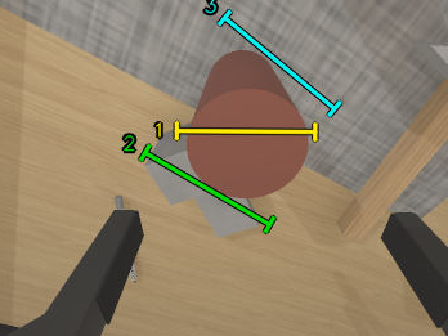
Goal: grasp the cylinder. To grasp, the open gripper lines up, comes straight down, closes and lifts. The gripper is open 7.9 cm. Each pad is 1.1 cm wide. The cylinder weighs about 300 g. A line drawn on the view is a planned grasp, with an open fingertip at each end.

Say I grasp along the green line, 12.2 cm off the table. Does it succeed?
No
